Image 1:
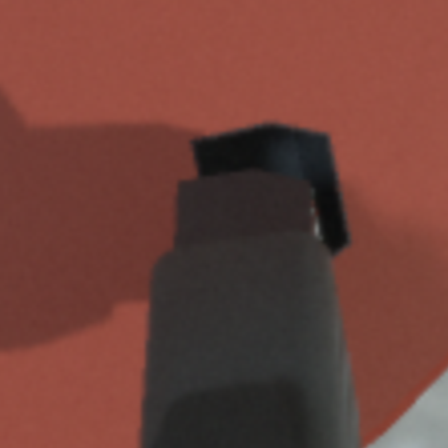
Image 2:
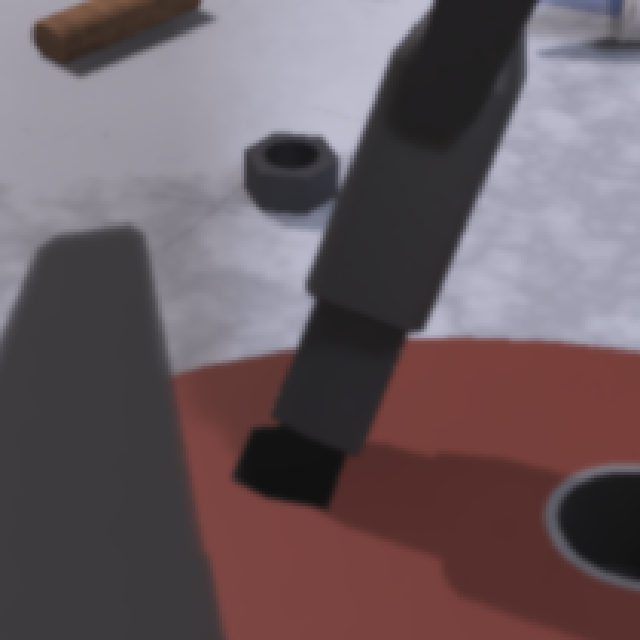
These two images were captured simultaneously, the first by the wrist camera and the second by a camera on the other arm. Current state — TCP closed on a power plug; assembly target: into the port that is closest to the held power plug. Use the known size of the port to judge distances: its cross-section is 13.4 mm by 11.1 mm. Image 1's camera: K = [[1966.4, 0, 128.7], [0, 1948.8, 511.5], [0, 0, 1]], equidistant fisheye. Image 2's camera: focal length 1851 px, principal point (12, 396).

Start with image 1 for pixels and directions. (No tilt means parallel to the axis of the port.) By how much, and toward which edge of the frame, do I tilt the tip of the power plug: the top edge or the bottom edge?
23° toward the bottom edge
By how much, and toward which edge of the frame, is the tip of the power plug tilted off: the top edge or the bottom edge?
23° toward the top edge
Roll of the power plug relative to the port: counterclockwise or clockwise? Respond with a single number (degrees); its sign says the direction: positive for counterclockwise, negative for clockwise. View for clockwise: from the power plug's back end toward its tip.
0
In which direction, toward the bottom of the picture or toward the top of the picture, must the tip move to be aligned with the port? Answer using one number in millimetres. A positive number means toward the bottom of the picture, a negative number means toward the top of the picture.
-2.0
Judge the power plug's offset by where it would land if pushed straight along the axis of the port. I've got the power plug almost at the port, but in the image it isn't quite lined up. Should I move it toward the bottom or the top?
top
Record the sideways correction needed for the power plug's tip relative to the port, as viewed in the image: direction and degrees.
Left, 9°
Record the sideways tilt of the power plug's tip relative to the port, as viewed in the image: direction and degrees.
Right, 9°
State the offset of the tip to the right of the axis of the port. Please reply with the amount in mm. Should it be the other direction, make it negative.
-2.5
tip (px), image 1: (255, 236)
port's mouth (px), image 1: (274, 204)
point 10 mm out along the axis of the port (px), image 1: (298, 220)
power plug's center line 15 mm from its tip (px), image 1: (256, 338)
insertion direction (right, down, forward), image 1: [-0.11, -0.28, 0.95]
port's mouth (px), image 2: (291, 461)
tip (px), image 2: (321, 423)
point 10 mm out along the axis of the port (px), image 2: (293, 391)
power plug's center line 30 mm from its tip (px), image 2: (419, 172)
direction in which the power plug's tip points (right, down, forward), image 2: [-0.28, 0.89, 0.37]
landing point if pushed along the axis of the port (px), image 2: (319, 458)
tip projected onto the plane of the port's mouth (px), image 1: (244, 227)
